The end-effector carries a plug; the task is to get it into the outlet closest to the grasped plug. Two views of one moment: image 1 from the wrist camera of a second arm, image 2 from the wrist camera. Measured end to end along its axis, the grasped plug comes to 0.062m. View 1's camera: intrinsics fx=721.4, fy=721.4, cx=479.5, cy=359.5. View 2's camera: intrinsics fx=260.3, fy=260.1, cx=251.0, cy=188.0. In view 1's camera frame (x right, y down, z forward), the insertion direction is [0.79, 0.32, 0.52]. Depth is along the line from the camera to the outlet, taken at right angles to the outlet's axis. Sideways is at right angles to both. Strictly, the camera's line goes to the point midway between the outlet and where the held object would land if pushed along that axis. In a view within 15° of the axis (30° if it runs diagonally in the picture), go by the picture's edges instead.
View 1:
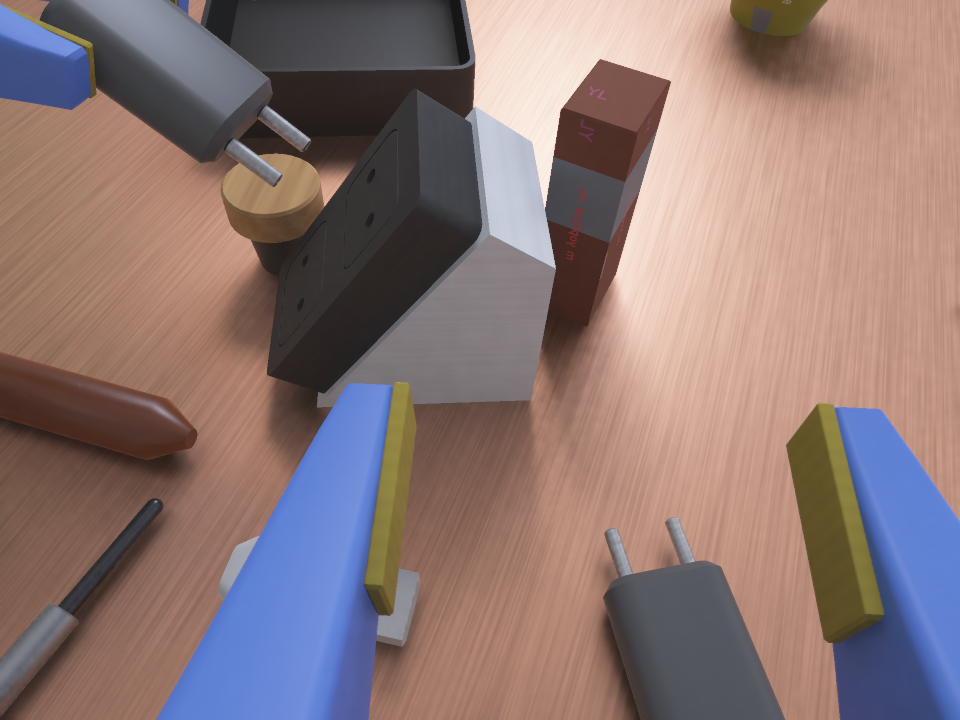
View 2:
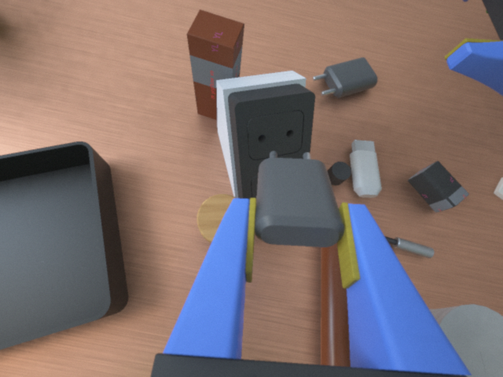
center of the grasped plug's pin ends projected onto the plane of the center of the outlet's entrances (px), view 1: (368, 200)
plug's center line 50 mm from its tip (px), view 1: (124, 35)
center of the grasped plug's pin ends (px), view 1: (293, 163)
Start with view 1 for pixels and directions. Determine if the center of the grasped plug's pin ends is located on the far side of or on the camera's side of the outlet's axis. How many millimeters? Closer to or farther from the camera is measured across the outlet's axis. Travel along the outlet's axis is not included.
far side, 0.6 mm
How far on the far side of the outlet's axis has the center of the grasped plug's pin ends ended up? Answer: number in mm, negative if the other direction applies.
+0.6
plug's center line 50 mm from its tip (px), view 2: (296, 214)
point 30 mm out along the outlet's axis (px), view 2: (294, 158)
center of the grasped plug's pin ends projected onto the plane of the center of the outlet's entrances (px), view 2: (276, 137)
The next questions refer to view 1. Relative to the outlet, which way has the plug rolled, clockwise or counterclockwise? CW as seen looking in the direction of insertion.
clockwise
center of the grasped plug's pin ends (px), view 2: (290, 154)
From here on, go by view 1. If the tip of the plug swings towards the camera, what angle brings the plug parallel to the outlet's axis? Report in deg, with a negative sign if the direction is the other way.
-16
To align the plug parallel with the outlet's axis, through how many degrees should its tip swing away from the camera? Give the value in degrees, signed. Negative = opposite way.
+16
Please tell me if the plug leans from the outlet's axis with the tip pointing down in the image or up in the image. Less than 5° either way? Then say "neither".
down
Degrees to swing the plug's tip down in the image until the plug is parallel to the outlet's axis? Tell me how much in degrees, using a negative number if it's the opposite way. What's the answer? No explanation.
-11
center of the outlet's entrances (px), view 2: (276, 136)
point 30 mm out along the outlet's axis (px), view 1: (271, 149)
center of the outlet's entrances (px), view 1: (370, 198)
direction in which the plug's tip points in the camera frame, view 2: [0.06, -0.61, 0.79]
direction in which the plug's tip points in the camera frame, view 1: [0.77, 0.56, 0.30]
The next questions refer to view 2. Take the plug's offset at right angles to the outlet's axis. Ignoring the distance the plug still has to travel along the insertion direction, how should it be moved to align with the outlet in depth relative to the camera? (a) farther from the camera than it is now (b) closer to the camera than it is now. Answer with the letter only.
b
